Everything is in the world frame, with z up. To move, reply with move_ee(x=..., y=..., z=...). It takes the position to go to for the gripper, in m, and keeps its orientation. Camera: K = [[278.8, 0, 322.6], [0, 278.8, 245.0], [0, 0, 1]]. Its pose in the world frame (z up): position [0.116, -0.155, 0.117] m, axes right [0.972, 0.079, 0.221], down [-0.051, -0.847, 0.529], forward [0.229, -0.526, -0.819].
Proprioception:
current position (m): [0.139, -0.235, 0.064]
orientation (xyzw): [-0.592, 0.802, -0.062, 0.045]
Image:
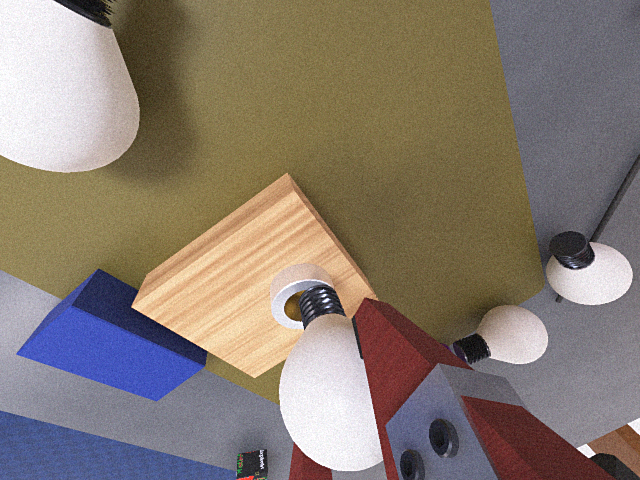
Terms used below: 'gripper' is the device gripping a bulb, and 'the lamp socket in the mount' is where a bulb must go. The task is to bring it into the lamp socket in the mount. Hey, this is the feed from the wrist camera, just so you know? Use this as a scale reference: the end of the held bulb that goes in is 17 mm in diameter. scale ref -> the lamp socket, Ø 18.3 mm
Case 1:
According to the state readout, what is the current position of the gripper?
[0.139, -0.235, 0.064]
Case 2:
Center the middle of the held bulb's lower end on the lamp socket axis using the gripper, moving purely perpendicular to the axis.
move_ee(x=0.134, y=-0.239, z=0.064)
